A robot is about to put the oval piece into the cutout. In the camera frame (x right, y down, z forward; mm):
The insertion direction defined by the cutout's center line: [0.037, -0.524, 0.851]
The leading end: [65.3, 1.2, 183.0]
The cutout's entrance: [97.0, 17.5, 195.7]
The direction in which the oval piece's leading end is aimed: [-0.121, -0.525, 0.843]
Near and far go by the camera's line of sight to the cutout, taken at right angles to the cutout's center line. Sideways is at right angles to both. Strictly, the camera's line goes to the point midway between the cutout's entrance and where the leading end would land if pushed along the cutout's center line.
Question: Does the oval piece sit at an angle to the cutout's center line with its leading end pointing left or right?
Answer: left

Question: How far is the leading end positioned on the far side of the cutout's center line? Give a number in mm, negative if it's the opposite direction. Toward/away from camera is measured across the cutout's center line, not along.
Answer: -35

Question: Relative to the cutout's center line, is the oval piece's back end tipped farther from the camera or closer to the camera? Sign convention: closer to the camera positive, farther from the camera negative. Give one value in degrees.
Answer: -5.5

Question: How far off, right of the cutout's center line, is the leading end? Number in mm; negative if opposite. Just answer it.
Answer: -14
